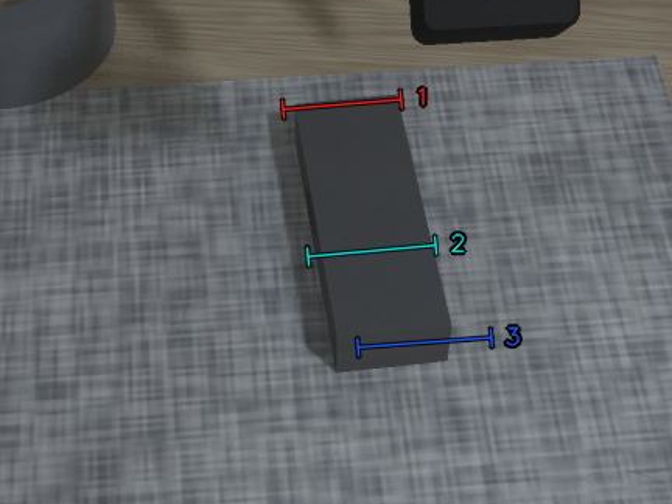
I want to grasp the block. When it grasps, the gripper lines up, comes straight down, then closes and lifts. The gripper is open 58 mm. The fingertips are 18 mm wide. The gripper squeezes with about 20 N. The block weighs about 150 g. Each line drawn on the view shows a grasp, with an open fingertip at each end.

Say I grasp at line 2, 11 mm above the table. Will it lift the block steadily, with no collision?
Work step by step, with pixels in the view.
Open fingertips: (308, 256) and (435, 245)
Way in: clear.
The fingers overlap it by 14 mm from their tips.
Width at the pads: 48 mm
Once gripped, the pads press on it head-on.
Weight: about 150 g
Center of mass: (367, 227), 13 mm horizontally from the middle of where it's gripped
The pads can hold that.
Answer: Yes.
